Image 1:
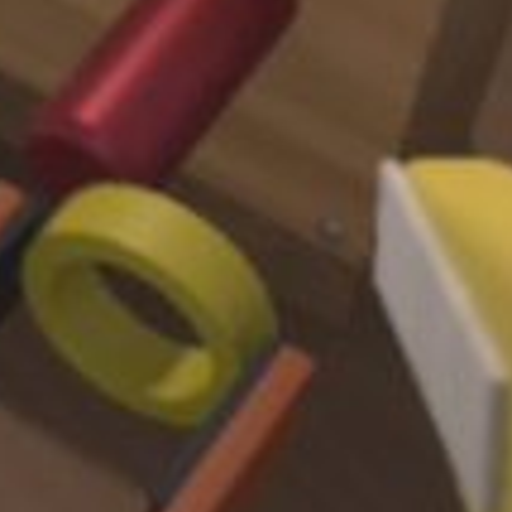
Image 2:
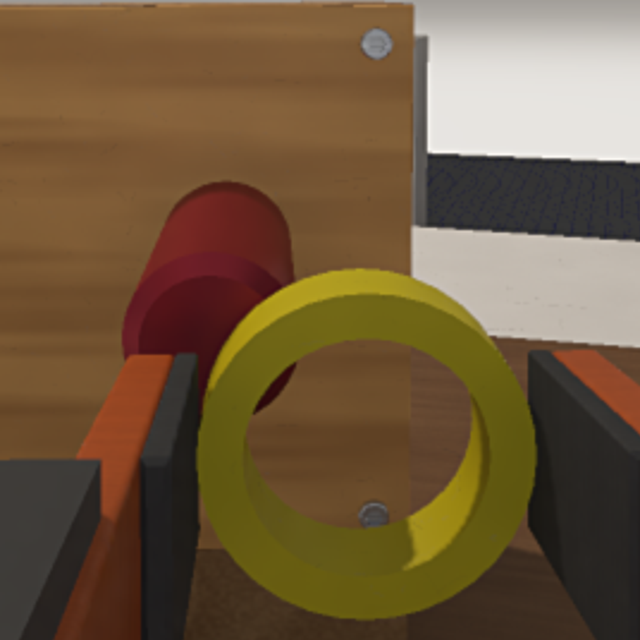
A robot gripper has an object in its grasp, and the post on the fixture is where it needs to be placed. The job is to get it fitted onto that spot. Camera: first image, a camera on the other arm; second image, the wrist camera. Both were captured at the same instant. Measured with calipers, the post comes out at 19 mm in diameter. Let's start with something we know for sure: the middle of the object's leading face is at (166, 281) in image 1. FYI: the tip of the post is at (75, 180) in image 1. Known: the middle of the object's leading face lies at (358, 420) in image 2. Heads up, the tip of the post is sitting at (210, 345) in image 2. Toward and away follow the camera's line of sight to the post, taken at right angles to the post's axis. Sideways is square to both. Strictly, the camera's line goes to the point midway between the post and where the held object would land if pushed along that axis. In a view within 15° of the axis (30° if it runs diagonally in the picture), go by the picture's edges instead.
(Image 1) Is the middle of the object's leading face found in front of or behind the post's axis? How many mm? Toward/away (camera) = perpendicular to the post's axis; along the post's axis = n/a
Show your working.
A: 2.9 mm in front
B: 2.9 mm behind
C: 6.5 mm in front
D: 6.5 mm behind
Image 1: leading end at (166, 281), post at (75, 180)
Image 2: leading end at (358, 420), post at (210, 345)
Let g be the gap along the axis, d the offset away from image 1's camera, and s the offset to the right in image 1
s ≈ 17.0 mm
In image 1 it looks 2.4 mm out along the axis: 0.84 g + 0.54 d - 0.02 s = 2.4
In image 2 it looks 5.2 mm out along the axis: 0.34 g + 0.93 d + 0.12 s = 5.2
Solving: g = 1.4 mm, d = 2.9 mm
So: B

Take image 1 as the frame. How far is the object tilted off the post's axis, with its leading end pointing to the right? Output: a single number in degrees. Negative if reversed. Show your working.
Leading end at (166, 281)
10 mm back along its center line: (125, 335)
If it were straight, that would be at (126, 336)
The difference has a component of 0.7 px to the left
At about 8.12 px/mm, that's 0.7 / 8.12 = 0.1 mm
Its tail end leans asin(0.1 / 10) = 1° that way, so its leading end points to the right
So: 1

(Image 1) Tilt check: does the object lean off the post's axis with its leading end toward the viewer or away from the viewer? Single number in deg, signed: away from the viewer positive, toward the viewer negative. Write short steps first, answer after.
Leading end at (166, 281)
10 mm back along its center line: (125, 335)
If it were straight, that would be at (126, 336)
The difference has a component of 0.2 px toward the viewer
At about 4.12 px/mm, that's 0.2 / 4.12 = 0.0 mm
Its tail end leans asin(0.0 / 10) = 0° that way
So: 0
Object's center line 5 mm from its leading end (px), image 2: (362, 441)
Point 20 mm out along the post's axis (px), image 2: (197, 427)
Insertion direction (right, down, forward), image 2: [-0.01, -0.12, 0.99]
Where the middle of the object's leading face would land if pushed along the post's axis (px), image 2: (357, 415)
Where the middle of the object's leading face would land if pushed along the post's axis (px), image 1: (172, 274)
